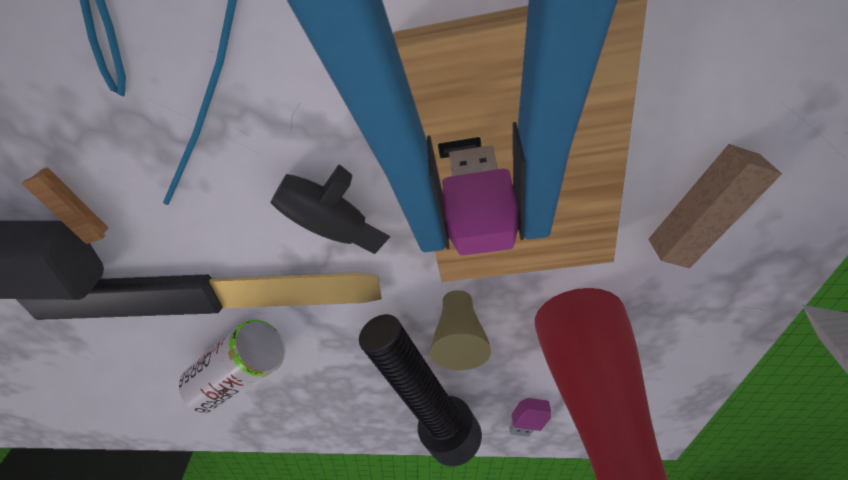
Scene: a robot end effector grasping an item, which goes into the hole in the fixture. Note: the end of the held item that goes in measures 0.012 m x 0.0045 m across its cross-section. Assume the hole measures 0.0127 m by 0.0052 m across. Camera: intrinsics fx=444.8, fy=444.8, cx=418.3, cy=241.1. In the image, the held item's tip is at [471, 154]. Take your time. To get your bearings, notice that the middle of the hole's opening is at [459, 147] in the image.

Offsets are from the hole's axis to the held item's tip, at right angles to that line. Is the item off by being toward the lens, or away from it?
Toward the lens, 2 mm.

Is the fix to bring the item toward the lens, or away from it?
Away from the lens, 2 mm.

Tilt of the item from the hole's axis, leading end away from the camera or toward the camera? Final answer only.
toward

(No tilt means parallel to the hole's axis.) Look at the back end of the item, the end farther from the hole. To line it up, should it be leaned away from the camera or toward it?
Toward it

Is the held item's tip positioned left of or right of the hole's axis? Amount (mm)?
3 mm right

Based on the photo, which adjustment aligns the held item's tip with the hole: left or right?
left

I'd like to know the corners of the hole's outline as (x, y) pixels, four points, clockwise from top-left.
[437, 143], [480, 136], [482, 152], [439, 158]

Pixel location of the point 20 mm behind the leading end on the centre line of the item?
[479, 206]

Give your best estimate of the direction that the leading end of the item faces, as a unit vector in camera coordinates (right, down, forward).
[-0.03, -0.78, 0.63]

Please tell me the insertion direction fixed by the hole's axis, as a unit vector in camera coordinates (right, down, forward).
[0.02, -0.65, 0.76]

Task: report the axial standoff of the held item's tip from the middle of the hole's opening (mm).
9

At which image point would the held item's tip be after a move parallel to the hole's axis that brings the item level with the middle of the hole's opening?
[469, 139]

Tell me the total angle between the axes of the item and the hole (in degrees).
11
